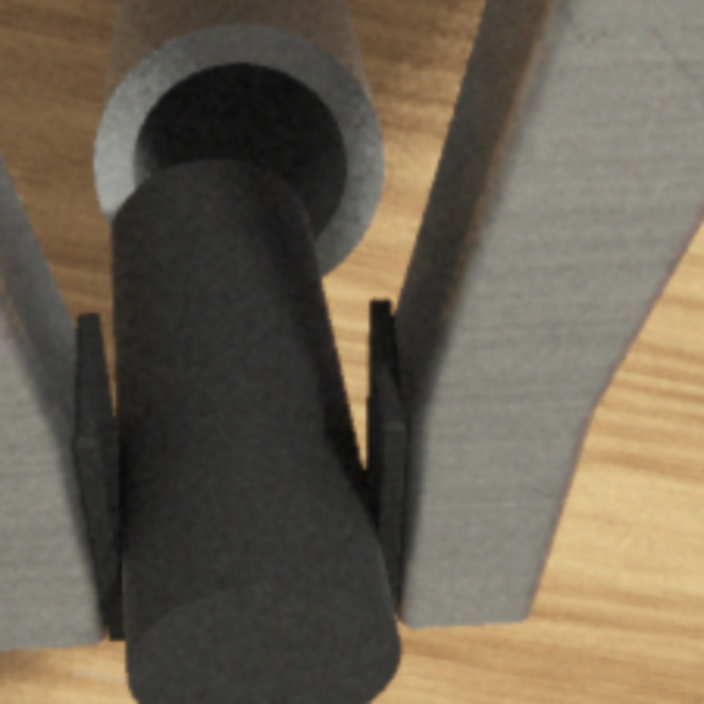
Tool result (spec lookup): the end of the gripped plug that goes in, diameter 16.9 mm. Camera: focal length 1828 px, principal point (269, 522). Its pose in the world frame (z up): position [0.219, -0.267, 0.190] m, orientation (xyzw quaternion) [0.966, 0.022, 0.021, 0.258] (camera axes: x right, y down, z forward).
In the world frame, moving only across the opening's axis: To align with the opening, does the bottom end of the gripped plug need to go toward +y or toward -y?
+y
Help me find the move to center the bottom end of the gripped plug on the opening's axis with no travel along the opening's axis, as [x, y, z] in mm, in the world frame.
[2.3, 3.0, 0.0]
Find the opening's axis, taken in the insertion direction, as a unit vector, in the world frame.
[0.00, 0.00, -1.00]
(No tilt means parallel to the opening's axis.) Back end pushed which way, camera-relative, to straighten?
Toward the camera.
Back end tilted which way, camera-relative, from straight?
Away from the camera.
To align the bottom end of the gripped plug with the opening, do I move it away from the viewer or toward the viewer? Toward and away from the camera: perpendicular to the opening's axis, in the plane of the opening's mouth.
Toward
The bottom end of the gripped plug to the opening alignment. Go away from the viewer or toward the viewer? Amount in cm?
Toward, 0.28 cm
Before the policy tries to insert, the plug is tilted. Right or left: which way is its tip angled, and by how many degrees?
Left, 4 degrees
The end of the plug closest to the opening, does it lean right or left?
It leans left.
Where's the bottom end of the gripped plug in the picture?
(210, 237)
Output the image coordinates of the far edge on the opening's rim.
(242, 269)
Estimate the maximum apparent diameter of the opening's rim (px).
215 px
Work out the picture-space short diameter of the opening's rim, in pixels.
205 px
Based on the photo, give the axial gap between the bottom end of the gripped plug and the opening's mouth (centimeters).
0.78 cm
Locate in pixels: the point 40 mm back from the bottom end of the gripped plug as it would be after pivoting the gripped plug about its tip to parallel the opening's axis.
(211, 482)
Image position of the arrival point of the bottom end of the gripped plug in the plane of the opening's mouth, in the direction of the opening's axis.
(210, 202)
